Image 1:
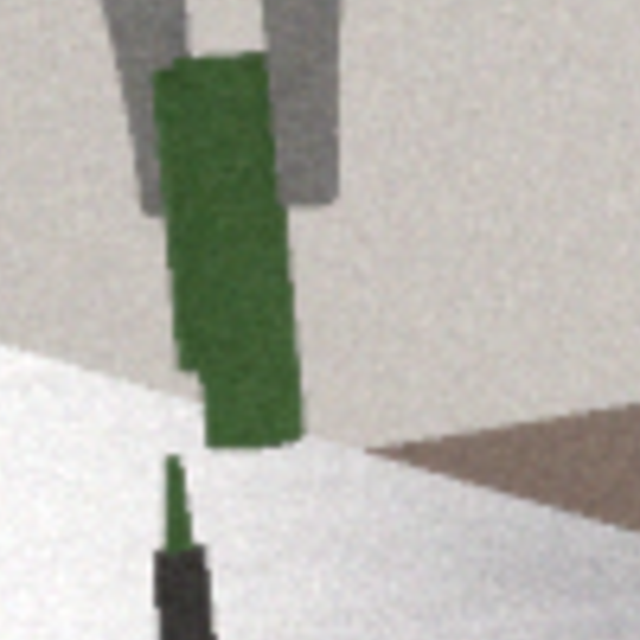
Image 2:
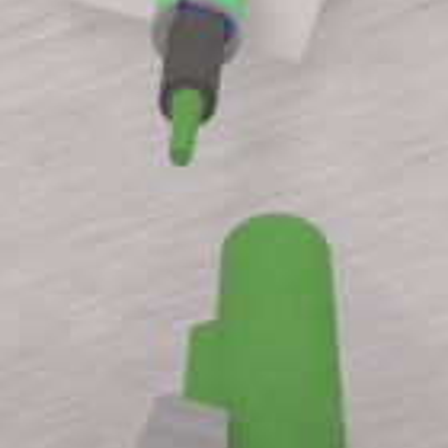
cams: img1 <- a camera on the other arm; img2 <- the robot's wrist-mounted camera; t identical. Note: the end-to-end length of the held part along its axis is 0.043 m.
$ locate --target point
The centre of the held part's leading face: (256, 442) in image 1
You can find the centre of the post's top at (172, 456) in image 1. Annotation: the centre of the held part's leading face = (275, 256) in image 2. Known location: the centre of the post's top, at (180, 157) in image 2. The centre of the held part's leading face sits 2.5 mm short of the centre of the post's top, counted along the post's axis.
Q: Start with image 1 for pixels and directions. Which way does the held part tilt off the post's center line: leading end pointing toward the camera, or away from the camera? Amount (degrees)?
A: Toward, 1°
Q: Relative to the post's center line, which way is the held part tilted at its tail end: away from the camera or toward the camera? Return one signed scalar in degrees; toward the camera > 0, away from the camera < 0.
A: -1
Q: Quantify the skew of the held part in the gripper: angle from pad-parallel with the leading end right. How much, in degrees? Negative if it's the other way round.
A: 0
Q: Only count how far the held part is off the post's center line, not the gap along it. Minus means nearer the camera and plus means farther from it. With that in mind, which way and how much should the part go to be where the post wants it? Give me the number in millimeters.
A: +10.2 mm
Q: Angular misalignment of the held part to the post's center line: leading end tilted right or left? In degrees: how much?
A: Right, 1°
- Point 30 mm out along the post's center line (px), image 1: (153, 196)
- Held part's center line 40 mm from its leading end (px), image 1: (224, 83)
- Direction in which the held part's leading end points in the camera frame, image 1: [0.08, 1.00, 0.04]
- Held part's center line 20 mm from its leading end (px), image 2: (275, 406)
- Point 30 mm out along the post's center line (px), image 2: (151, 388)
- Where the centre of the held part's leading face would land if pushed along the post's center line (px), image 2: (275, 241)
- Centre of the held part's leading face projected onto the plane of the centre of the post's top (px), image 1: (257, 464)
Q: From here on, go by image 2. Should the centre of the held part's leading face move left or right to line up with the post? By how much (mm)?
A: Left, 9.9 mm
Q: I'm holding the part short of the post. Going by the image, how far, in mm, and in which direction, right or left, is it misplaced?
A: 9.9 mm, right
